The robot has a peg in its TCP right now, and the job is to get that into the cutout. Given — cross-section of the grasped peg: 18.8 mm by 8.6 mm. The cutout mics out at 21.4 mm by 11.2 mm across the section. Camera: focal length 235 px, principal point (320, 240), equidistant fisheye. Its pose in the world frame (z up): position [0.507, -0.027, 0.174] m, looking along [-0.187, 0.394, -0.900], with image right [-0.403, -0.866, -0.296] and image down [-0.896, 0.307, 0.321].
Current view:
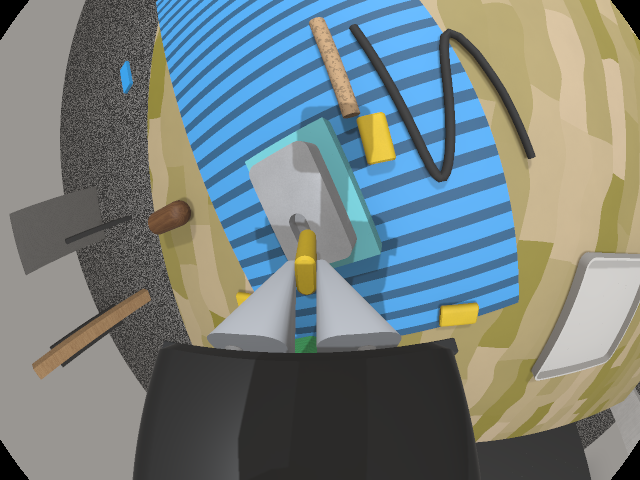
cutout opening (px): (301, 231)
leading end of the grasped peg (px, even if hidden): (308, 245)
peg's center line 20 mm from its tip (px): (306, 264)
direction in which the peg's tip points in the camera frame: [-0.01, -0.39, 0.92]
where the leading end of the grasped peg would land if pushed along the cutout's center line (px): (316, 237)

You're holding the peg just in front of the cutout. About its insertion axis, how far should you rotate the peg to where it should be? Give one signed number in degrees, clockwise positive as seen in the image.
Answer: -23.9°

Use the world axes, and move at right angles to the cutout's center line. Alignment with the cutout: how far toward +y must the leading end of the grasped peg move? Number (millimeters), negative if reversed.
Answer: +6.6

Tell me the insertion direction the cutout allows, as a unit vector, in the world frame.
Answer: [0.00, 0.00, -1.00]

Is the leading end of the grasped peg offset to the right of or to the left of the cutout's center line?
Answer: right

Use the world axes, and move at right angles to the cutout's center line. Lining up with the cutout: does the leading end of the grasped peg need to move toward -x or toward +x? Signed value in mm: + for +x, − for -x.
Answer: +6.5

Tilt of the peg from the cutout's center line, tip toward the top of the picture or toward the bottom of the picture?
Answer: up

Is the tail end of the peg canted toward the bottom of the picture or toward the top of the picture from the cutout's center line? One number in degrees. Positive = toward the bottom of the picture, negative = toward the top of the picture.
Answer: +3.4

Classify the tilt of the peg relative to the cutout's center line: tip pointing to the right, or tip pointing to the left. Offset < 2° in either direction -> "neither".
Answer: left

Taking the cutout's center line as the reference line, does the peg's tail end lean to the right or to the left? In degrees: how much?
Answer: 17.9° right

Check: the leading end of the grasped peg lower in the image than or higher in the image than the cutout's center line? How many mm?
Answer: 3.1 mm lower

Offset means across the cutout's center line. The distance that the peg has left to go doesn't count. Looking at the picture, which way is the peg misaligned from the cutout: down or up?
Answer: Down
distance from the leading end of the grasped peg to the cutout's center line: 9.2 mm
